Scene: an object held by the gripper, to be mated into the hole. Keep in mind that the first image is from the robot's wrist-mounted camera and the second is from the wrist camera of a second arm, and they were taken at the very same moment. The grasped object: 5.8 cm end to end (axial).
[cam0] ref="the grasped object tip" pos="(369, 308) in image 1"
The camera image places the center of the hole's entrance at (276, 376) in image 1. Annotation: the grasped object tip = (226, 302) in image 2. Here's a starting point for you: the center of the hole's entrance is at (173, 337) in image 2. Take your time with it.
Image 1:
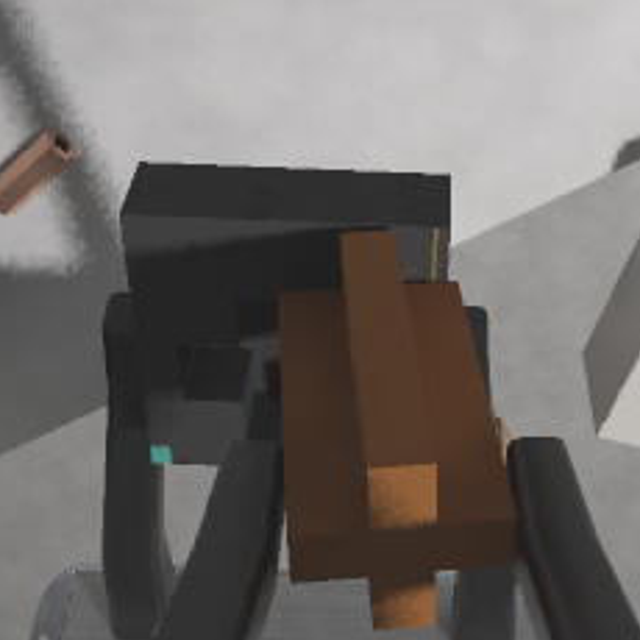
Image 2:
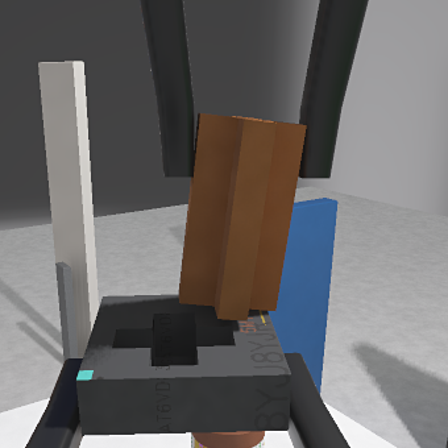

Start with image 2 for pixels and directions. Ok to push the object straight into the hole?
No. Swing the object's tail end 7° left and 3° closer to the camera, pivoting on its tip. Roll it 2° clockwise, as seen from its tail end. Move the object 16.5 mm left and 19.7 mm closer to the camera. Then guide it straight in.
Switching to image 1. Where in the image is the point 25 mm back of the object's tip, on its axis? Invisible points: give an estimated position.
(381, 398)
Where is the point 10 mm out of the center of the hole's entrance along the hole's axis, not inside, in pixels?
(270, 413)
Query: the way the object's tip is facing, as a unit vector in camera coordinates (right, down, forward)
[-0.11, -0.57, 0.81]
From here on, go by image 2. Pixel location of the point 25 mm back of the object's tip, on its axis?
(236, 227)
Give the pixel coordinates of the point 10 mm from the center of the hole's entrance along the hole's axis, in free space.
(172, 306)
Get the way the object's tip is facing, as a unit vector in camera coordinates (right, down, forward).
[-0.11, 0.94, 0.31]
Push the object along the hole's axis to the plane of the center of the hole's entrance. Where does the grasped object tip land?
(226, 310)
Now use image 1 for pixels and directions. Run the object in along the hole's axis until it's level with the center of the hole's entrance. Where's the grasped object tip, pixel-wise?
(369, 298)
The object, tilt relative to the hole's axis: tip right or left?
Left
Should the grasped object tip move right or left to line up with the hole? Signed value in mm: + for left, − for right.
15.0
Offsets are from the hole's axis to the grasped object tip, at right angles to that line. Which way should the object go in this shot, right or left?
It should go left.
